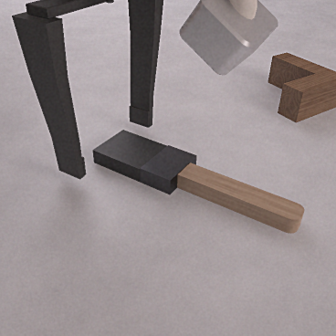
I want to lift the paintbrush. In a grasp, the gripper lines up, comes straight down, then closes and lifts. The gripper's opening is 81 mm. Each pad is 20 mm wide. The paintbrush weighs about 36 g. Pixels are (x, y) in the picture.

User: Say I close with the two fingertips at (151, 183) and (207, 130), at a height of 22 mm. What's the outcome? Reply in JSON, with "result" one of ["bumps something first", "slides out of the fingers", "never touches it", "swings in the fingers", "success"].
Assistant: {"result": "never touches it"}
